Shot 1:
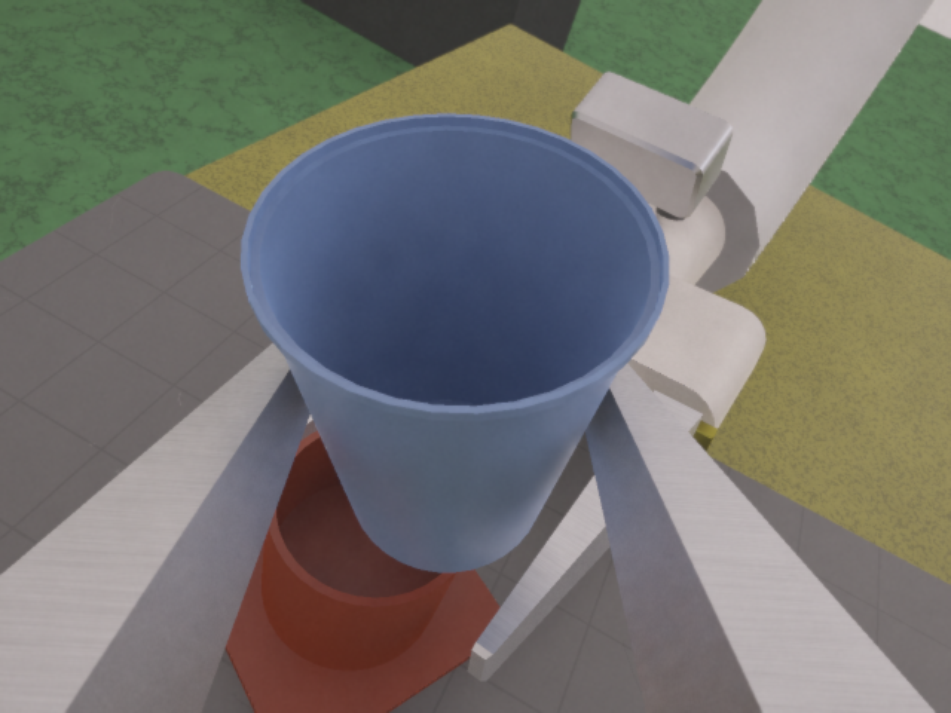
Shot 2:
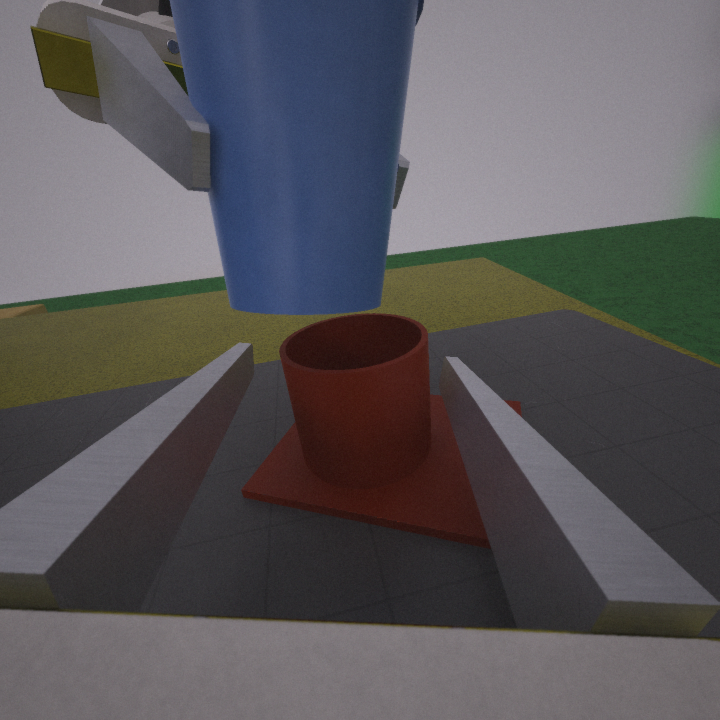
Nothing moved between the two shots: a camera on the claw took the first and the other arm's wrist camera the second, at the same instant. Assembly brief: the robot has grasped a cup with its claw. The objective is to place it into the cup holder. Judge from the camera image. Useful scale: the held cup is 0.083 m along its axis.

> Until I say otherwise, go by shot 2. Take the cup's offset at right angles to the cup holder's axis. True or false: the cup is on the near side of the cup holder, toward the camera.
True

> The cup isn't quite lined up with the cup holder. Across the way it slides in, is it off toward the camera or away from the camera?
toward

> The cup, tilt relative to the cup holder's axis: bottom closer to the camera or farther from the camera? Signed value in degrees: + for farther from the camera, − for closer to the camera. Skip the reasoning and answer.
-9

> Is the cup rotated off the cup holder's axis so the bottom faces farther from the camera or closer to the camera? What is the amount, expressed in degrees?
9° closer
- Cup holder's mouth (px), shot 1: (375, 504)
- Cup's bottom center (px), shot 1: (447, 478)
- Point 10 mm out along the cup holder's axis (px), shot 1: (380, 485)
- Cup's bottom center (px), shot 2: (307, 303)
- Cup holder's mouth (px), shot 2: (353, 338)
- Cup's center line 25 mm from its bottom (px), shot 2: (305, 224)
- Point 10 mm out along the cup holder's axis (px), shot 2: (349, 313)
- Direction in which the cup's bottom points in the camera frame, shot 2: [-0.01, 0.96, 0.28]
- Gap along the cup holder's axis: 17.9 mm
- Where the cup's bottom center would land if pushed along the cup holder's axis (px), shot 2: (316, 351)
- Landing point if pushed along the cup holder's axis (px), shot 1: (432, 512)

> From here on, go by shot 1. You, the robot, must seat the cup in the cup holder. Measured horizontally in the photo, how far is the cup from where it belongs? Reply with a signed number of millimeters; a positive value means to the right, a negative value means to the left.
+15.5 mm

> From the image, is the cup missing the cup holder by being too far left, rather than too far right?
No

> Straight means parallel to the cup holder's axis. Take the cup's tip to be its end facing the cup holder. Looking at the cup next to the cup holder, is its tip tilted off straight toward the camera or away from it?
Its tip is tilted off away from the camera.
